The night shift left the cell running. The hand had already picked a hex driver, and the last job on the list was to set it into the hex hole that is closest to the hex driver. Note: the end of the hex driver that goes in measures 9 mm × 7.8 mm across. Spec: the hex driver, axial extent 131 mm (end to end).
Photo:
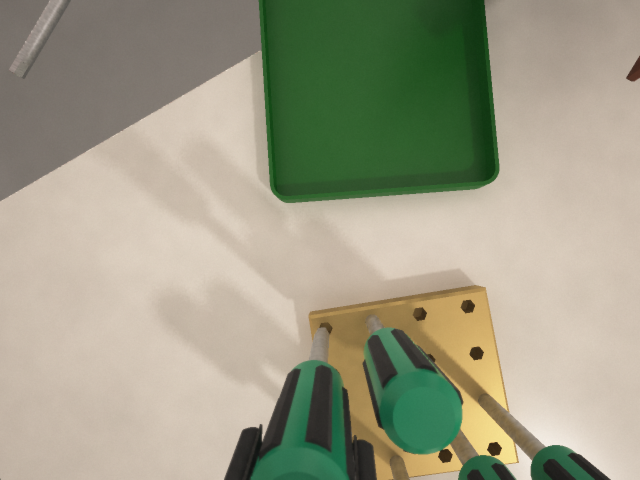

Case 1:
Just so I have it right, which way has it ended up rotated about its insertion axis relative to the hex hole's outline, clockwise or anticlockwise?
Clockwise
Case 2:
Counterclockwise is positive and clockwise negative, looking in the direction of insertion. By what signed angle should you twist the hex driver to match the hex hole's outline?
+9°
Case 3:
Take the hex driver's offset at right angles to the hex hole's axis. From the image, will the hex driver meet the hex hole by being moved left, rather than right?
No
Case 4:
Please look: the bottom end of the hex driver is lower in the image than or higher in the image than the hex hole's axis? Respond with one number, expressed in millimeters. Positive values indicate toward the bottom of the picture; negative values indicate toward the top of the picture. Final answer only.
0.5
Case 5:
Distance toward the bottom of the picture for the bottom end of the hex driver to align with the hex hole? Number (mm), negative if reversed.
-0.5
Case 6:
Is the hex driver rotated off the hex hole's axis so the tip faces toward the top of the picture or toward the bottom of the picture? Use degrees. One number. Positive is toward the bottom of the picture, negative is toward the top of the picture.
-1
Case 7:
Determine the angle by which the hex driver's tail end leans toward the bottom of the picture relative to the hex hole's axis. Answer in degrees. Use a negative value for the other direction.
1
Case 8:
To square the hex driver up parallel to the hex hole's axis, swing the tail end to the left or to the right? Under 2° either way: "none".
none
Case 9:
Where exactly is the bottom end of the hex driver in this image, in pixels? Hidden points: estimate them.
(322, 333)
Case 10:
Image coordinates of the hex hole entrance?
(325, 328)
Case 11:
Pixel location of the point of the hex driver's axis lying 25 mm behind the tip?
(320, 346)
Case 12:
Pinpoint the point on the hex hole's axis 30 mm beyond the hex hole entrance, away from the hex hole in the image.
(323, 341)
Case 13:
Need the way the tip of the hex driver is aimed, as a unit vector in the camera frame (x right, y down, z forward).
[0.04, 0.02, 1.00]
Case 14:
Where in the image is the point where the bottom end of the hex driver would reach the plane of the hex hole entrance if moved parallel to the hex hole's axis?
(322, 329)
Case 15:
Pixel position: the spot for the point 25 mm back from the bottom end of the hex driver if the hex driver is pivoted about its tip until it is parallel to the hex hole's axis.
(320, 345)
